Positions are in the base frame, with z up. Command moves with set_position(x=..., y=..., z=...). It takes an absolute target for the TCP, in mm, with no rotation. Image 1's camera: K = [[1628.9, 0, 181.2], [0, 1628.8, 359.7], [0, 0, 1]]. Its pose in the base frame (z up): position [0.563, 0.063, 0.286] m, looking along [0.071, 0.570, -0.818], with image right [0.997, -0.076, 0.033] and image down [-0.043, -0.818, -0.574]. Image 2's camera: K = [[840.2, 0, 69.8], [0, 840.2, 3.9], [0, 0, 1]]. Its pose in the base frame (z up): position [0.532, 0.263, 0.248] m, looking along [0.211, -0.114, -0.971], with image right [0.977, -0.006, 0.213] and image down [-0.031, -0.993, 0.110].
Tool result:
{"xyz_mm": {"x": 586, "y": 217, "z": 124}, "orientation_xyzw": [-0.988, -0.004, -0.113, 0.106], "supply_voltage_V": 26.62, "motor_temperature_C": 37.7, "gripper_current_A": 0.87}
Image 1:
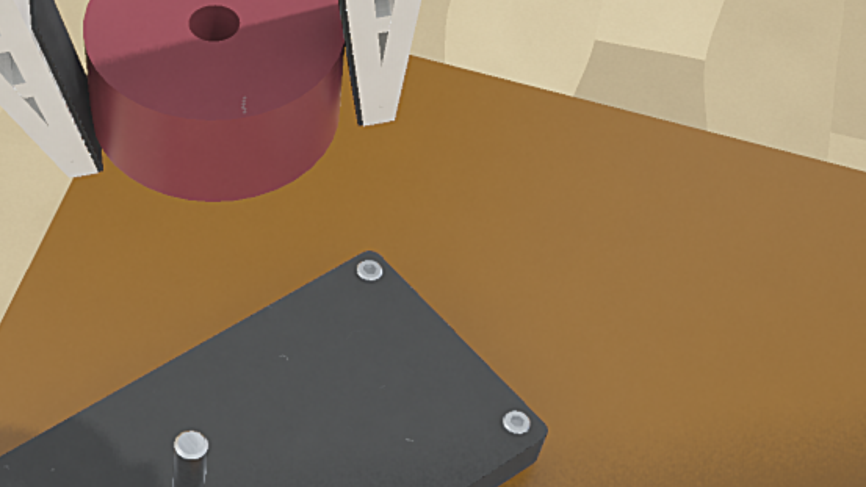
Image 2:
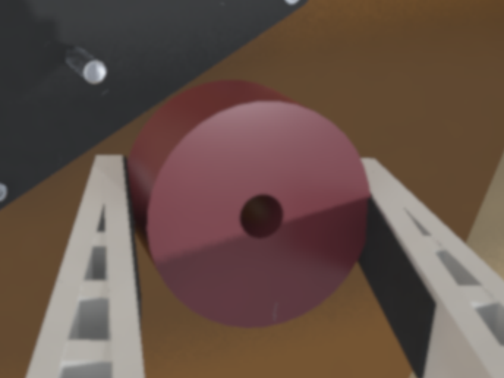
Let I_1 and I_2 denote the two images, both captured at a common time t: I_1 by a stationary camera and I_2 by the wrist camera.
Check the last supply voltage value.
26.62 V
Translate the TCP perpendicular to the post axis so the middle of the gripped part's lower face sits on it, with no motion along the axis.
set_position(x=586, y=218, z=124)
